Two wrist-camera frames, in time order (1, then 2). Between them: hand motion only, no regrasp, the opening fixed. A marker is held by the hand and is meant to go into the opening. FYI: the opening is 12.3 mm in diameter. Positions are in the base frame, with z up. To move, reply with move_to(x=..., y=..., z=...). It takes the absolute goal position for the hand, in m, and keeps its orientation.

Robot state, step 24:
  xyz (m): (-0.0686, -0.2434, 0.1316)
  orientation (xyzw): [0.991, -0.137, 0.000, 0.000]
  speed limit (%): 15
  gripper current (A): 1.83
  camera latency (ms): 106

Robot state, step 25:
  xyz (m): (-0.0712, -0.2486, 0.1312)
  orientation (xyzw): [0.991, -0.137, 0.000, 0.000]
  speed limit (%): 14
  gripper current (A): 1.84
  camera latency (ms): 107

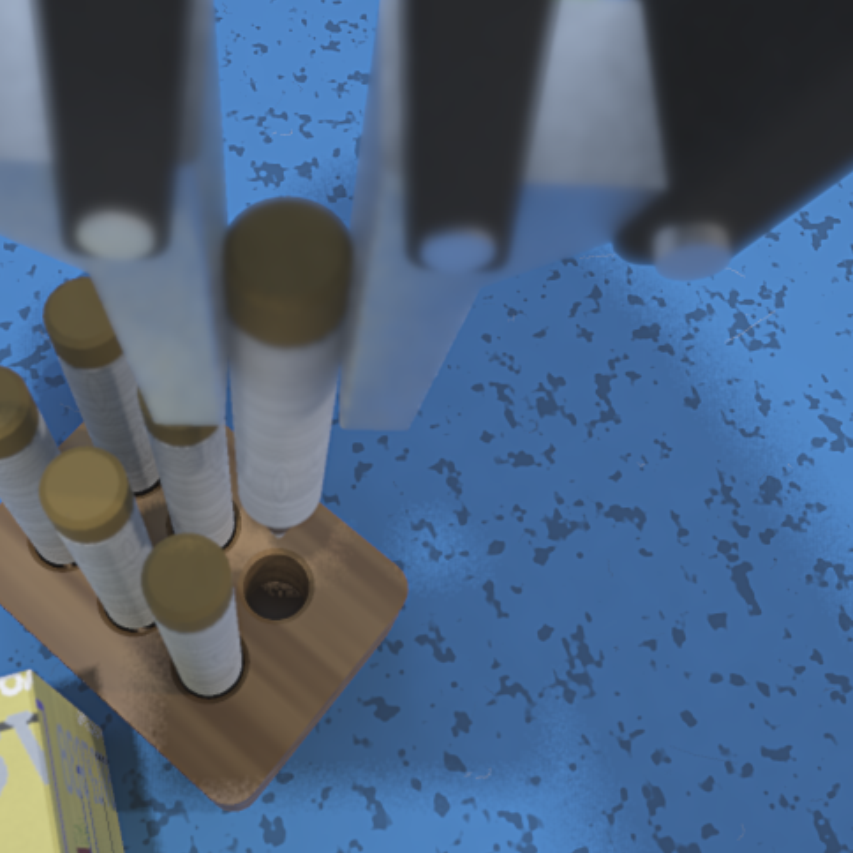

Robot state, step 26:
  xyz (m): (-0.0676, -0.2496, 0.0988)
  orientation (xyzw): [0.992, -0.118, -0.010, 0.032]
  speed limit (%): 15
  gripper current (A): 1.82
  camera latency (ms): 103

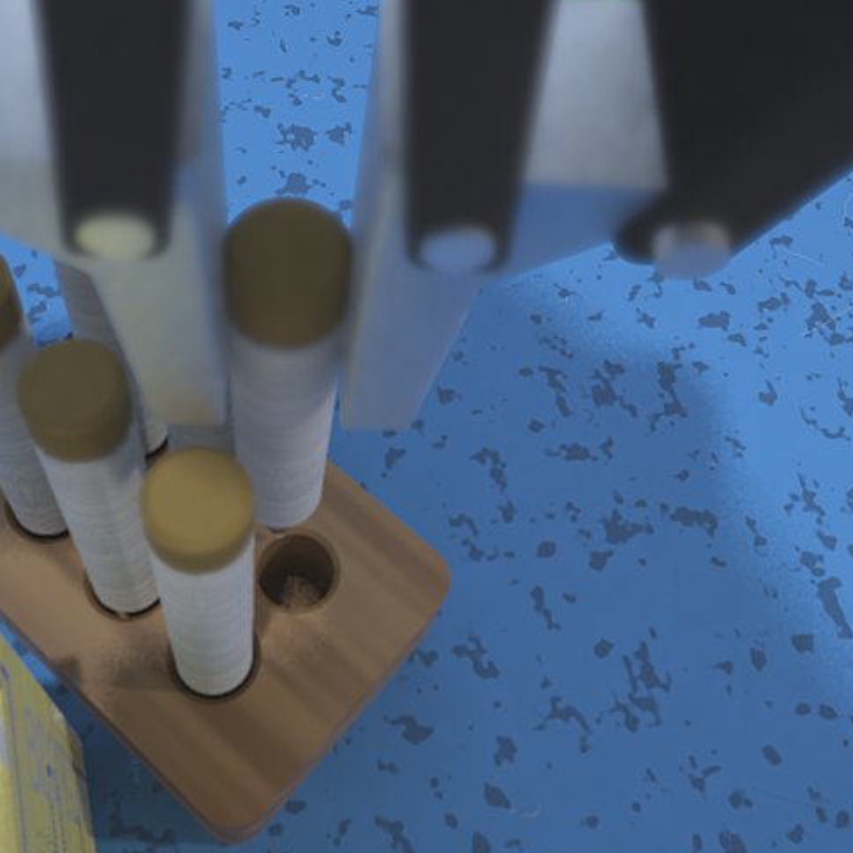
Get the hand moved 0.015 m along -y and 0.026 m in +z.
move_to(x=-0.0676, y=-0.2646, z=0.1248)
